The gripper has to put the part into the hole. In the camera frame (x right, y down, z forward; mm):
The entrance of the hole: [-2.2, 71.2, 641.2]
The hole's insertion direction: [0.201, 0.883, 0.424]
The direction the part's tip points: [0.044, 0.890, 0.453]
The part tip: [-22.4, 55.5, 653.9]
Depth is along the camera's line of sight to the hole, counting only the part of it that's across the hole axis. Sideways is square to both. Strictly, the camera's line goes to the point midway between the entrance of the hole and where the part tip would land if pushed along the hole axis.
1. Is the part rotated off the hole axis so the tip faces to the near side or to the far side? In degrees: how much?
Far side, 2.6°

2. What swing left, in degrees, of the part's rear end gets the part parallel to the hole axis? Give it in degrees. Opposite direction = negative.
8.8

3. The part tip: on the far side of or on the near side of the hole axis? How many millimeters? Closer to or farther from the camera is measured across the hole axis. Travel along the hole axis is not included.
Far side, 21 mm

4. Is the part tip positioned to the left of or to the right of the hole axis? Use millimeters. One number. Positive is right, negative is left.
-15
